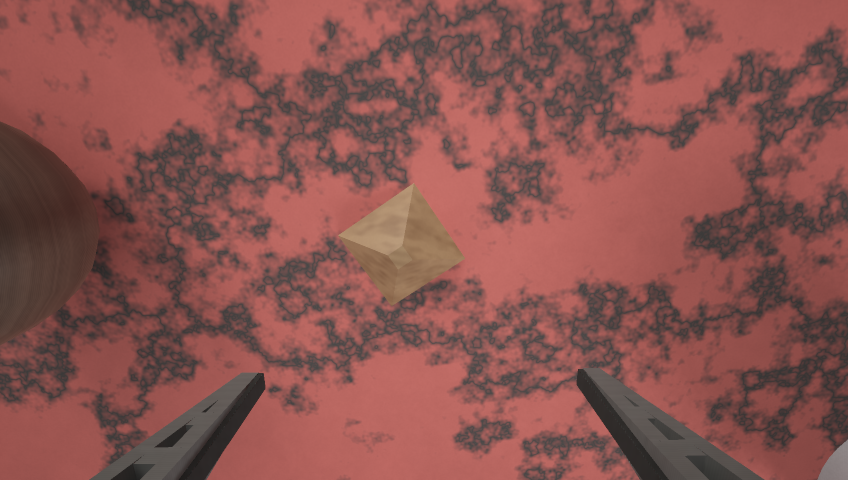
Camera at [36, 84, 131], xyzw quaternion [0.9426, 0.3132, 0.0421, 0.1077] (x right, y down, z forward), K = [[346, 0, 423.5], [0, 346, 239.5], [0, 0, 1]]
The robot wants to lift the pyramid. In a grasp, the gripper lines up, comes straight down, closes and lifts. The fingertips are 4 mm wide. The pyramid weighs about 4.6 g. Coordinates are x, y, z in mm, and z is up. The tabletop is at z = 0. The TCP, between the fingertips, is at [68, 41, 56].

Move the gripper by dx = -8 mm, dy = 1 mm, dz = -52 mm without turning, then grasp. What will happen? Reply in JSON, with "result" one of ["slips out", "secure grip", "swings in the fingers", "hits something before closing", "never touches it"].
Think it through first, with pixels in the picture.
Open fingertips: [306, 285] and [504, 283]
Their height above the table: 4 mm
Way in: clear.
The fingers overlap it by 5 mm from their tips.
They meet a corner or a slope.
That's too steep for friction to hold.
Answer: {"result": "slips out"}

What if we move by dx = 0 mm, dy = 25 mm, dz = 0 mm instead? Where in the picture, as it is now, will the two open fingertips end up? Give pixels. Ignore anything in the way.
[319, 305] and [647, 302]

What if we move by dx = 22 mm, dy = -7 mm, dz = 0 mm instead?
[327, 443] and [622, 439]

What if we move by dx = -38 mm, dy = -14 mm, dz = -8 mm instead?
[124, 325] and [420, 322]

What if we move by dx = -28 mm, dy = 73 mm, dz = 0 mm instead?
[334, 42] and [721, 41]
